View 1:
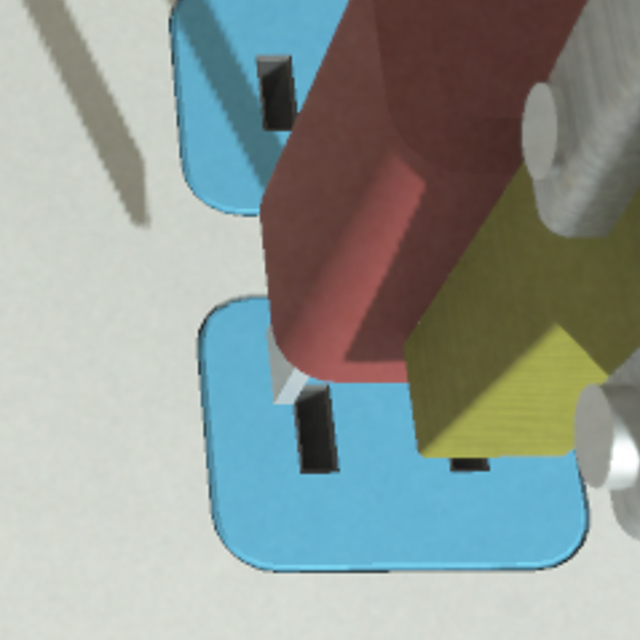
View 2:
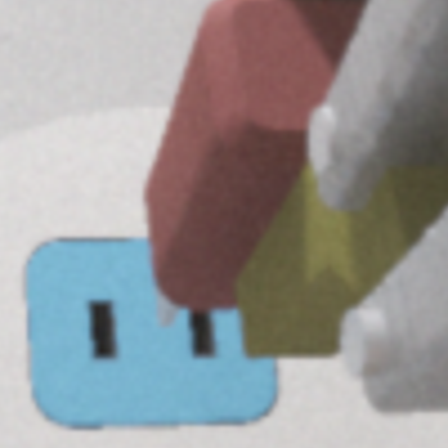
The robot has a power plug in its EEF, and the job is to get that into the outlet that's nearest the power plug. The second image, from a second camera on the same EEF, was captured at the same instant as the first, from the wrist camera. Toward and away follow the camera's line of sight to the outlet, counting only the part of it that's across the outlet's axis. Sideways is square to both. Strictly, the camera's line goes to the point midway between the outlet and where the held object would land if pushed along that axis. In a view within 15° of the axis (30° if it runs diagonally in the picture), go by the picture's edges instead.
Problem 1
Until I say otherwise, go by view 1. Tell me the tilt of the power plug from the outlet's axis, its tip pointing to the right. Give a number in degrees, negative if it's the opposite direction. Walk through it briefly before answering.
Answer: Tip at x=357, y=368
30 mm back along its center line: x=472, y=196
If it were straight, that would be at x=465, y=194
The difference has a component of 6.4 px to the right
At about 15.33 px/mm, that's 6.4 / 15.33 = 0.4 mm
Its top leans asin(0.4 / 30) = 1° that way, so its tip points to the left
Final answer: -1
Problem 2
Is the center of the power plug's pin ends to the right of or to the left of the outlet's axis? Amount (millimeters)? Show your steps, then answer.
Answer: Tip at x=357, y=368, outlet at x=389, y=427
Gap along the axis ≈ 11.1 mm
Pushed straight in, it lands at x=326, y=417
Its miss has a component of 61.4 px to the left
Scale that way ≈ 11.72 px/mm
Offset = 61.4 / 11.72 = 5.2 mm
Final answer: 5.2 mm left
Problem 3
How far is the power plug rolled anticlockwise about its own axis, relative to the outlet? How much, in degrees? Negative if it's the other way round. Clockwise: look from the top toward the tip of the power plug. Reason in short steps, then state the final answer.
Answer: Across its tip, its midline runs from x=269, y=369 to x=445, y=368
Matched to the outlet, that would run from x=269, y=369 to x=445, y=368
So it's rolled about 0°
Final answer: 0
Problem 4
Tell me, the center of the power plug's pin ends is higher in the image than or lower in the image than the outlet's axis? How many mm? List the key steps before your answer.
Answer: Tip at x=357, y=368, outlet at x=389, y=427
Gap along the axis ≈ 11.1 mm
Pushed straight in, it lands at x=326, y=417
Its miss has a component of 9.7 px toward the top of the picture
Scale that way ≈ 11.03 px/mm
Offset = 9.7 / 11.03 = 0.9 mm
Final answer: 0.9 mm higher
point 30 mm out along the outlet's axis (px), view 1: x=496, y=278
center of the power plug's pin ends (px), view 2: x=214, y=301
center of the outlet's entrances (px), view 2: x=153, y=329
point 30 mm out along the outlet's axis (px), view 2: x=205, y=225
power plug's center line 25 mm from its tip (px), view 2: x=266, y=206
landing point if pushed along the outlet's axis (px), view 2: x=194, y=335
